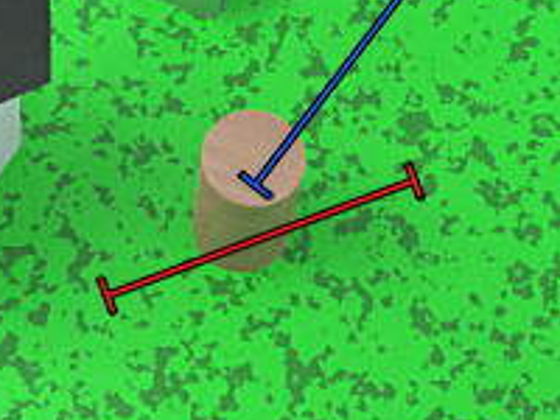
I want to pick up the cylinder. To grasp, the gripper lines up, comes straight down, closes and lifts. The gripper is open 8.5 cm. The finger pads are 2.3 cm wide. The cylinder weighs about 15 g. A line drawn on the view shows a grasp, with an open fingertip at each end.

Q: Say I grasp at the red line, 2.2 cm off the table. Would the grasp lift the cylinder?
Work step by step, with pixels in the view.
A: Open fingertips: [107, 295] and [414, 180]
Way in: clear.
The fingers overlap it by 2.5 cm from their tips.
Width at the pads: 2.5 cm
Once gripped, the pads press on it head-on.
Weight: about 15 g
Center of mass: [246, 193], 0.8 cm horizontally from the middle of where it's gripped
The pads can hold that.
Answer: Yes
